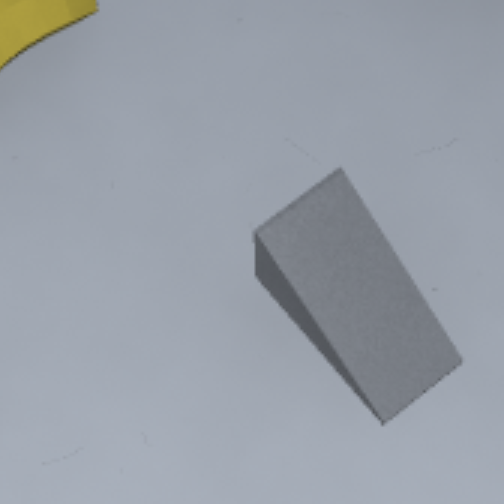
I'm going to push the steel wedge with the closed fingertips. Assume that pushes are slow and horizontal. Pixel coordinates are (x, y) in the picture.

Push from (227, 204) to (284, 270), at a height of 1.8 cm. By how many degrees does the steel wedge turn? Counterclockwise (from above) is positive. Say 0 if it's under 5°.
14
